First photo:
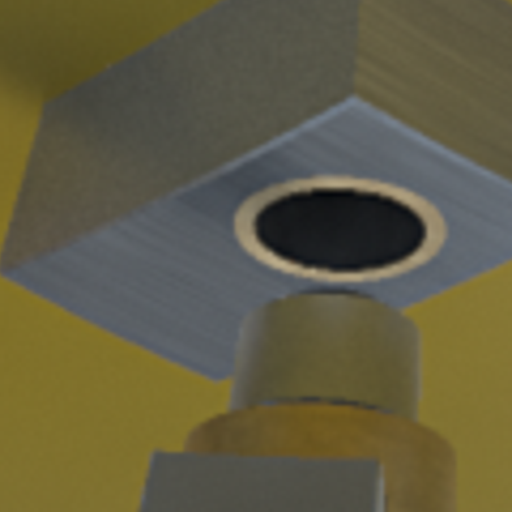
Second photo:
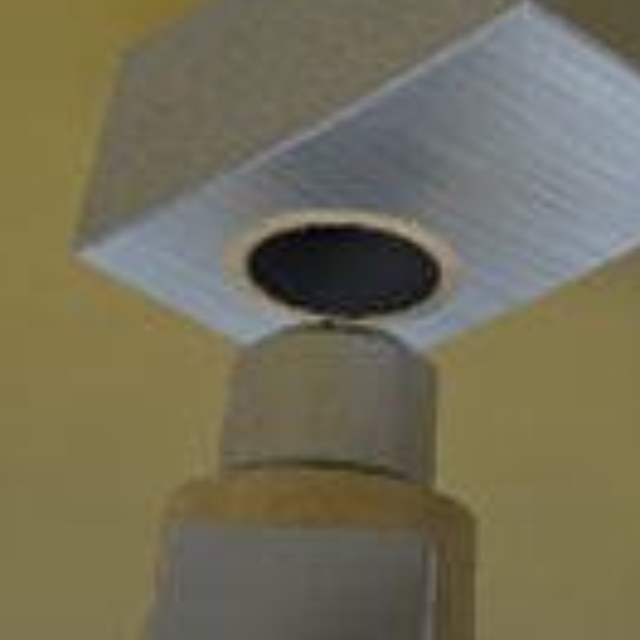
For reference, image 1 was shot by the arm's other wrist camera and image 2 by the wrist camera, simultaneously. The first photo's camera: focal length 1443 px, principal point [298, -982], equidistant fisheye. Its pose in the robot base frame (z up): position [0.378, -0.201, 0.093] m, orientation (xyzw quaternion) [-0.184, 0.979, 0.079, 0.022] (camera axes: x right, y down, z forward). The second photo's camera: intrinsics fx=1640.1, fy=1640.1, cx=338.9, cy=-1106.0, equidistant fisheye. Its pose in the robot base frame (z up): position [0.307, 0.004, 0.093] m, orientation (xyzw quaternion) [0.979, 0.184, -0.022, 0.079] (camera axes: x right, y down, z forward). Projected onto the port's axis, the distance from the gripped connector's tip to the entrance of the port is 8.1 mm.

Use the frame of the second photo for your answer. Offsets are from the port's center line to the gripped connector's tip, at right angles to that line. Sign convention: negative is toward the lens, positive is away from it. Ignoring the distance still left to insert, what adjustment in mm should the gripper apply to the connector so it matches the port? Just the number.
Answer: 1
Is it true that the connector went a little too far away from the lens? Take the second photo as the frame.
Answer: No
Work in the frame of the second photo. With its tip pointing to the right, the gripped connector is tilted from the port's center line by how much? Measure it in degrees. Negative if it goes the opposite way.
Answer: 0
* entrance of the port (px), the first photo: [339, 231]
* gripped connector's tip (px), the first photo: [331, 317]
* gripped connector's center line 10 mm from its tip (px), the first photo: [323, 417]
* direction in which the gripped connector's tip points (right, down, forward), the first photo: [0.08, -0.10, 0.99]
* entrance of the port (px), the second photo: [343, 272]
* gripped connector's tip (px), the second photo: [337, 351]
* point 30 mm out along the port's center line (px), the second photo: [306, 628]
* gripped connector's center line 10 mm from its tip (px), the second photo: [325, 472]
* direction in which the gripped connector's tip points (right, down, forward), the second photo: [0.07, -0.19, 0.98]
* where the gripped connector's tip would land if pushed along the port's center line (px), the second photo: [345, 262]
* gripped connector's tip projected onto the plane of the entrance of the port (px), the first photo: [337, 240]
